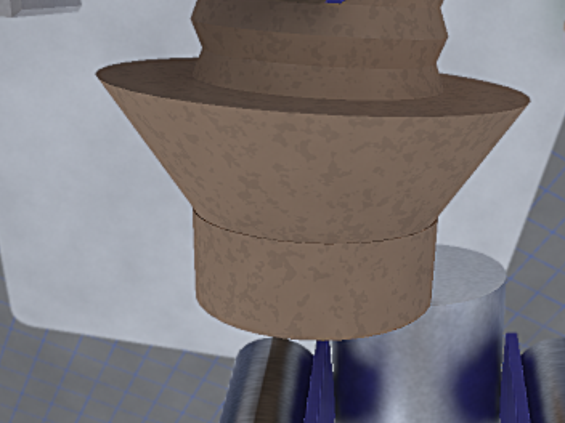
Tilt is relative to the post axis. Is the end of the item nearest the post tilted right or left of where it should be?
left
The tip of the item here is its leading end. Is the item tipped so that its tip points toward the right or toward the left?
Its tip points toward the left.
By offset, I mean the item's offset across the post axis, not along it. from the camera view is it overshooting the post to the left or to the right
to the left
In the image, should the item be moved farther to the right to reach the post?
Yes
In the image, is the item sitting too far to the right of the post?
No
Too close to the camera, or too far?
Too close.
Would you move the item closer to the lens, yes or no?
No
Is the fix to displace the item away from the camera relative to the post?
Yes
